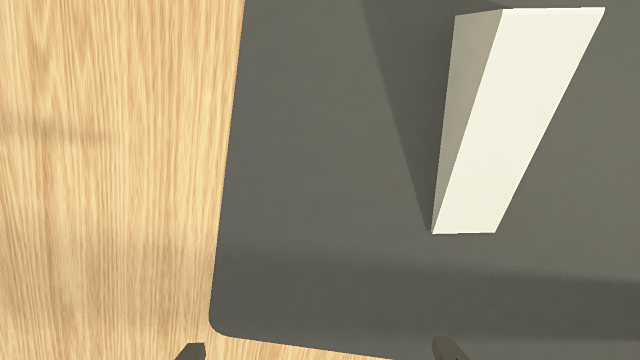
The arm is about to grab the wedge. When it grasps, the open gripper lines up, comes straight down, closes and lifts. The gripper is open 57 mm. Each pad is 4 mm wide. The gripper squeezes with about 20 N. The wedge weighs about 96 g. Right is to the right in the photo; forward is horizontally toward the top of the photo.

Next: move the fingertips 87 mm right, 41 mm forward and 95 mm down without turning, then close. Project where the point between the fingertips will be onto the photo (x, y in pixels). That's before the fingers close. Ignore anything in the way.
(506, 109)

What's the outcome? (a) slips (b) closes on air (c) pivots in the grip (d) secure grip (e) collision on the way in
d
